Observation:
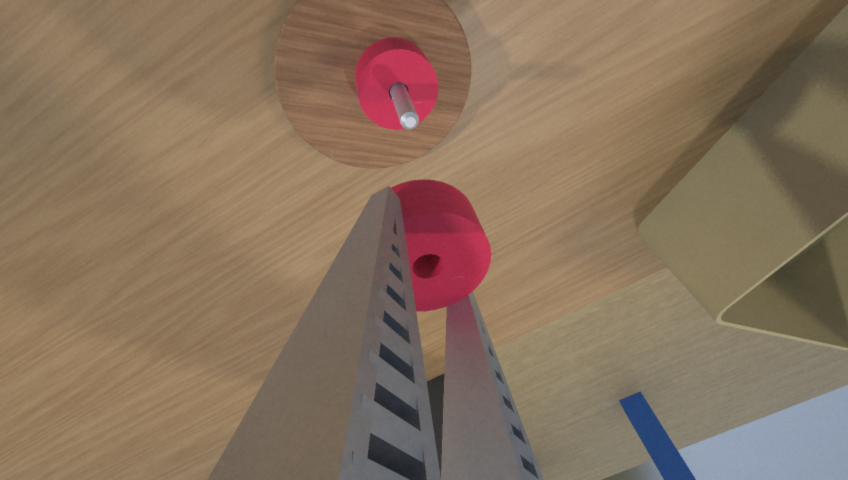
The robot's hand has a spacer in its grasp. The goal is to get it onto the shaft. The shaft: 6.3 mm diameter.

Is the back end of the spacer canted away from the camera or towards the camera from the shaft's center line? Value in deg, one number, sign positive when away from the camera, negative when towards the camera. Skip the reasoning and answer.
-4
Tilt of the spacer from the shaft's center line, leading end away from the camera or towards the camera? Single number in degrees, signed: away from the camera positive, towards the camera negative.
4
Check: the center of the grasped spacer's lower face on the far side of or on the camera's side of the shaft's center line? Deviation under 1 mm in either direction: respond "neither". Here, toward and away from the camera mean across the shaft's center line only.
Far side
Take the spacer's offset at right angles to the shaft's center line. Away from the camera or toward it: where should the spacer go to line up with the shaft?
Toward it
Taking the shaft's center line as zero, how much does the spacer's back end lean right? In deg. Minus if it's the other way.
-1
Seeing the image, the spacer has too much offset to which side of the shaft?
The left
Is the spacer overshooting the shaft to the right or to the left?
left
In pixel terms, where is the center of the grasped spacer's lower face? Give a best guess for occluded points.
[418, 230]
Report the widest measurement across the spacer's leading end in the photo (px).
116 px
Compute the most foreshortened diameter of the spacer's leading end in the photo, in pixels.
93 px
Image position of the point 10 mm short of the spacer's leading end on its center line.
[424, 253]
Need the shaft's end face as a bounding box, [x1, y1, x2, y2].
[404, 117, 415, 127]
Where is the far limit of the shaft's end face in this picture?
[411, 127]
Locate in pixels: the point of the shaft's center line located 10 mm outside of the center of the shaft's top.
[415, 136]
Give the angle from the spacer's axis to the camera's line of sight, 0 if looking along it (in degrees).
37 degrees
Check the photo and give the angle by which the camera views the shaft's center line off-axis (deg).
27 degrees
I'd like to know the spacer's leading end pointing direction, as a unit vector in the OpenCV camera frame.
[-0.16, -0.60, 0.78]
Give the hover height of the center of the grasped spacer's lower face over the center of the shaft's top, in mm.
45.3 mm
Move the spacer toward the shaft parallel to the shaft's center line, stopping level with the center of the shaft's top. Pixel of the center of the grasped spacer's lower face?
[394, 147]
